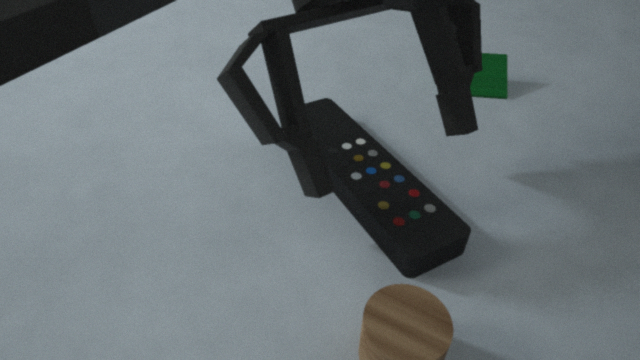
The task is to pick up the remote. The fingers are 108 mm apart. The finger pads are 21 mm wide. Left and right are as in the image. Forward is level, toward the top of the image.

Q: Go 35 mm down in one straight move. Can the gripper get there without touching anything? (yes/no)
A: no
